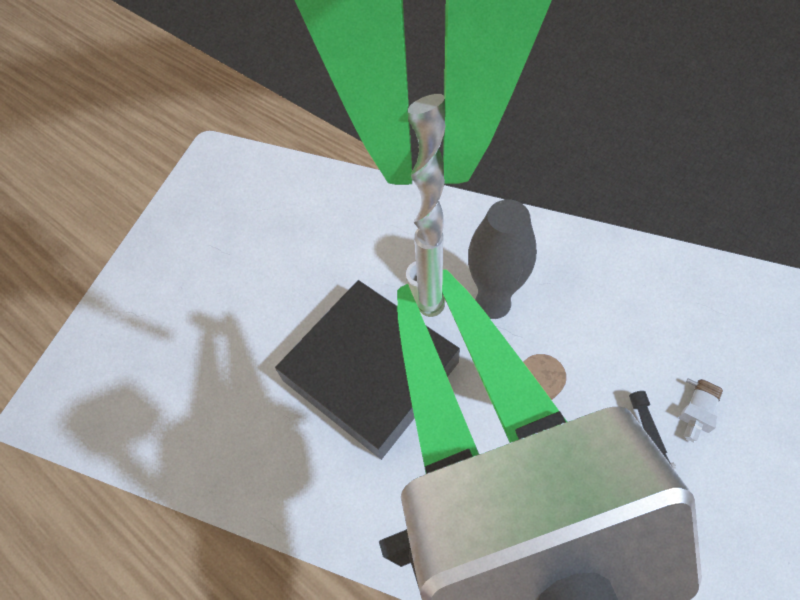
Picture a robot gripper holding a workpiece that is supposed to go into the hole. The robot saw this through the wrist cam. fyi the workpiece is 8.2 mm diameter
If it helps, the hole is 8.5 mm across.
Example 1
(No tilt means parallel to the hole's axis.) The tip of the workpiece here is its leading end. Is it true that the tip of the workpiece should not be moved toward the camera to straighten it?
No
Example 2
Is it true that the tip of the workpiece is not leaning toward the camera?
Yes
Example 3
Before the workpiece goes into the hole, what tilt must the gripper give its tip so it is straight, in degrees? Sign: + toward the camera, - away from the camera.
+5°
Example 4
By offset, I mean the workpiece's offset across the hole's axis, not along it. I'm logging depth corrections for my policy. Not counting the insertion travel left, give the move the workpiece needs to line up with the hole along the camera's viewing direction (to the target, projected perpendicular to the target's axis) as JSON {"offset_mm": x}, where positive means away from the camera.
{"offset_mm": 25.6}
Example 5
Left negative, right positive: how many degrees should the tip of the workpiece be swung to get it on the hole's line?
8°
